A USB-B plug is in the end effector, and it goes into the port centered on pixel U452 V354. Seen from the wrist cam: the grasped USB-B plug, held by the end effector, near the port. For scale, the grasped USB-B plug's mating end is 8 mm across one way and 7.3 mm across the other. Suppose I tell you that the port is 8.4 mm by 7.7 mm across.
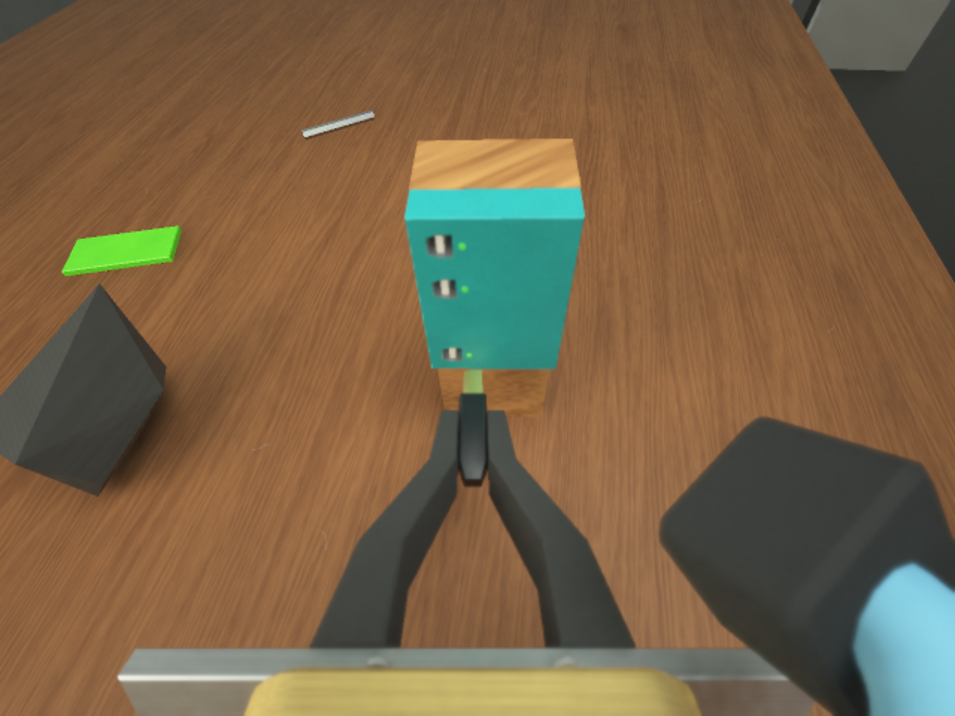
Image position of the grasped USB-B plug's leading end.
[472, 375]

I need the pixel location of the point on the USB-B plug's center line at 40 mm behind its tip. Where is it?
[472, 466]

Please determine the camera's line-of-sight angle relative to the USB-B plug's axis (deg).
53 degrees

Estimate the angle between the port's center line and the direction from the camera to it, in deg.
53 degrees

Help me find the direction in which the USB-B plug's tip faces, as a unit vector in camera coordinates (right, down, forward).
[0.00, -0.79, 0.61]

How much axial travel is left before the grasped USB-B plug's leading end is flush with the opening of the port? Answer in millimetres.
1.8 mm

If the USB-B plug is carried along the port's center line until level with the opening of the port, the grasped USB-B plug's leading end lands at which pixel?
[473, 371]

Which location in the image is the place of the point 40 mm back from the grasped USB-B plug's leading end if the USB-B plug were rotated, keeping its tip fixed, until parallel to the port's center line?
[469, 467]

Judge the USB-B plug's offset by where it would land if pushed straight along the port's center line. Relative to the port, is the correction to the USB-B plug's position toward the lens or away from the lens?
Toward the lens

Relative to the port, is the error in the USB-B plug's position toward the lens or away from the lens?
Away from the lens

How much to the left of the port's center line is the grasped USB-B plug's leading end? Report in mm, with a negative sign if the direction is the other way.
-8.7

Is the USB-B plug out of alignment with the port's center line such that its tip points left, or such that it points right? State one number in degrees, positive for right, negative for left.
-2

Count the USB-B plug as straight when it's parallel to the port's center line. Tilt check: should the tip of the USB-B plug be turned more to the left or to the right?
right

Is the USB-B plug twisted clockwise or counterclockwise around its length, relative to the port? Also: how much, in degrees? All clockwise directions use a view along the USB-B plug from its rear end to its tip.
Hard to tell from this view: somewhere between 16 degrees clockwise and 12 degrees counterclockwise. I'd look again from closer, or from another side.

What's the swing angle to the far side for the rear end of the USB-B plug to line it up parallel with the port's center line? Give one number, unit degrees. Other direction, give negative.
2

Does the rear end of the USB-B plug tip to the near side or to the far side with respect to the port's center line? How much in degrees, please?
near side, 2 degrees
